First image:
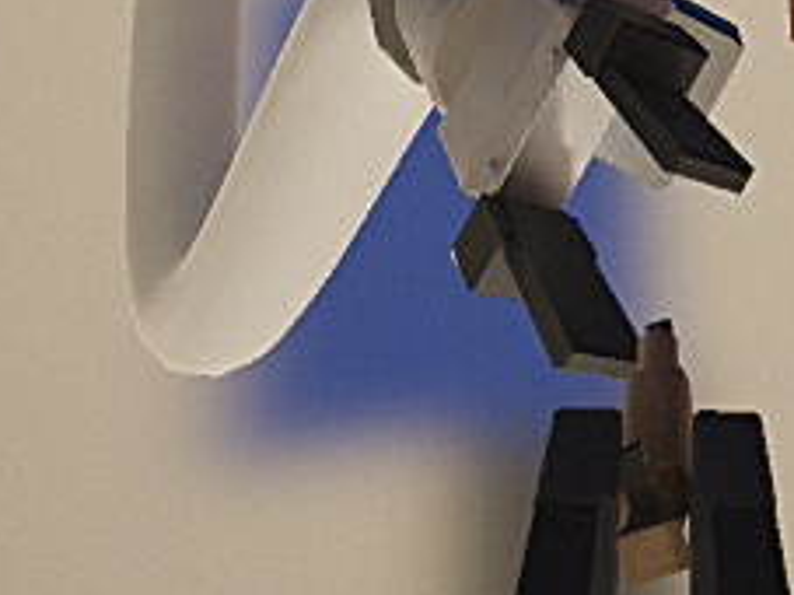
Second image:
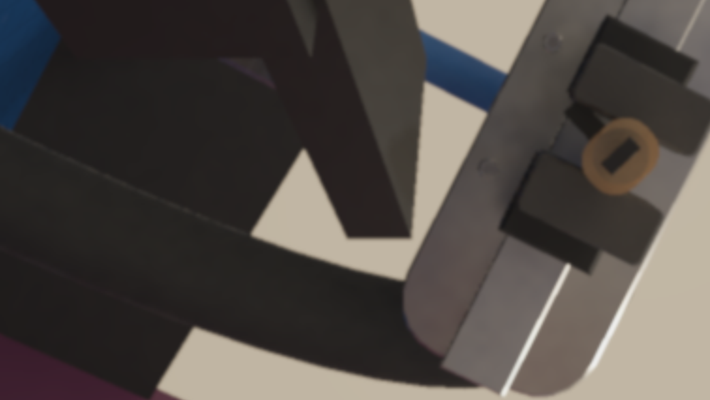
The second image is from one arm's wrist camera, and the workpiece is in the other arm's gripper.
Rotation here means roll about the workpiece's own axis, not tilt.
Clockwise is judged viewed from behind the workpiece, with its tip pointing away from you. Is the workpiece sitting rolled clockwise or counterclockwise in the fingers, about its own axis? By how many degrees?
counterclockwise, 20°
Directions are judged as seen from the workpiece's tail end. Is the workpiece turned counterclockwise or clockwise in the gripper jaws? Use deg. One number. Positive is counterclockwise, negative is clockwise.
20
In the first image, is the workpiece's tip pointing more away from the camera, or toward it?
away
